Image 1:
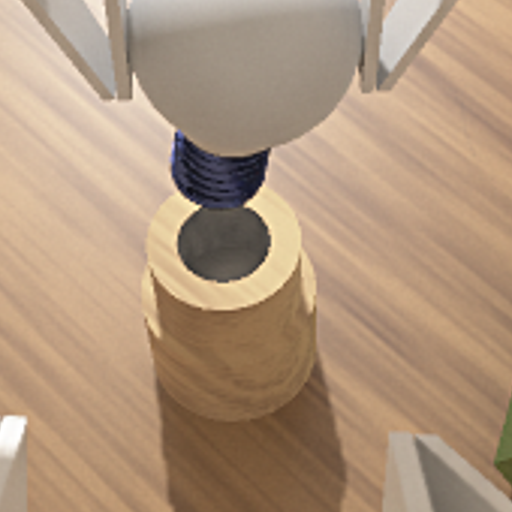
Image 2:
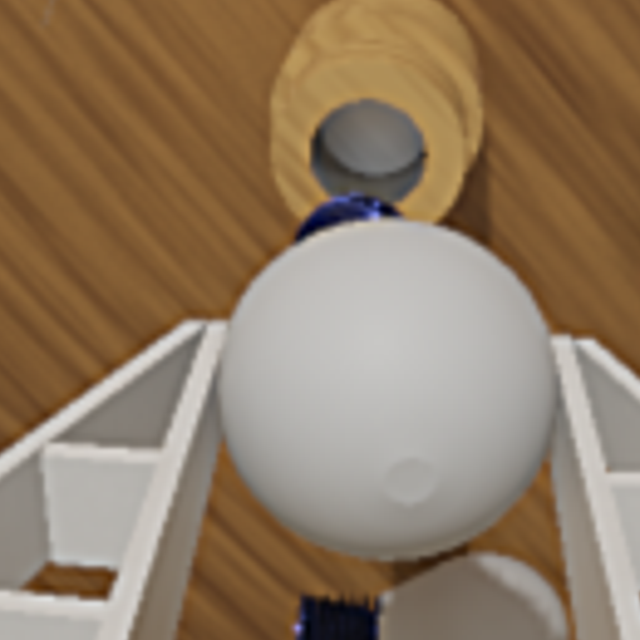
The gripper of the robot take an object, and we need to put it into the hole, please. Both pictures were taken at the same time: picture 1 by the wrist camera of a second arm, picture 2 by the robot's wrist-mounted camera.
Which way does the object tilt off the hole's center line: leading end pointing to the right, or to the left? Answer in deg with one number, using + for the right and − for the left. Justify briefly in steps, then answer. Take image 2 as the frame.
Leading end at (353, 250)
30 mm back along its center line: (392, 408)
If it were straight, that would be at (322, 409)
The difference has a component of 67.9 px to the right
At about 13.71 px/mm, that's 67.9 / 13.71 = 5.0 mm
Its back end leans asin(5.0 / 30) = 10° that way, so its leading end points to the left
Final answer: -10
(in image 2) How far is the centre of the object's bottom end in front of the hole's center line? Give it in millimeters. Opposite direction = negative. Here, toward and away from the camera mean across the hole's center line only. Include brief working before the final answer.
Image 2: leading end at (353, 250), hole at (367, 155)
Image 1: leading end at (216, 172), hole at (223, 241)
Let g be the gap along the axis, d the offset away from image 2's camera, and s the offset to the right in image 2
s ≈ 0.5 mm
In image 2 it looks 8.9 mm out along the axis: 0.33 g + 0.94 d = 8.9
In image 1 it looks 8.6 mm out along the axis: 0.52 g - 0.84 d - 0.18 s = 8.6
Solving: g = 20.4 mm, d = 2.3 mm
Final answer: -2.3
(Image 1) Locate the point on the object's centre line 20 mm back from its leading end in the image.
(236, 73)
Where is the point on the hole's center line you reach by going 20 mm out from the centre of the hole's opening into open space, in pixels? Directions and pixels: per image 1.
(215, 159)
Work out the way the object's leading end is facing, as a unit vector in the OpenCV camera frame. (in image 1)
[-0.14, 0.54, 0.83]
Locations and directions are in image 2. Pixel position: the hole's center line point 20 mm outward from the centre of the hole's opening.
(353, 224)
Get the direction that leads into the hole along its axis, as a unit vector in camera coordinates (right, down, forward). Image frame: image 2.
[0.01, -0.32, 0.95]
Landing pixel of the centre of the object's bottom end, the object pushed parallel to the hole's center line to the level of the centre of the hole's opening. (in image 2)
(368, 176)
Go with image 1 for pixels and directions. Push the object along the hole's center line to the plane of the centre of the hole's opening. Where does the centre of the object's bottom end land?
(225, 256)
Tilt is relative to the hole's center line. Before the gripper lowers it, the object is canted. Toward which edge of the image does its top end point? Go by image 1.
Right
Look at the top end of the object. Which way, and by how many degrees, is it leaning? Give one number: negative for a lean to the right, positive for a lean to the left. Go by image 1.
-10°
